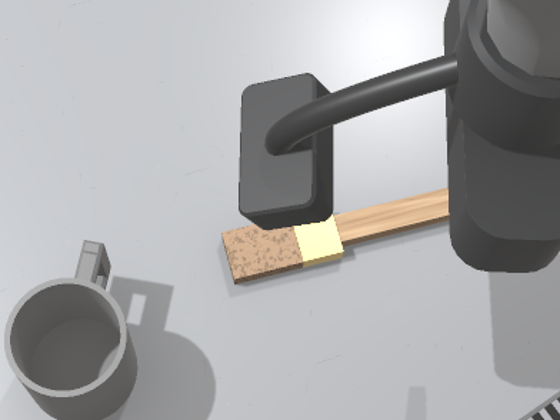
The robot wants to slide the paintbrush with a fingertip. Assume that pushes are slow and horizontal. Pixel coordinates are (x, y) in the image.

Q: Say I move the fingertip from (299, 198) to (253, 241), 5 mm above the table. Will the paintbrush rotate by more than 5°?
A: Yes.
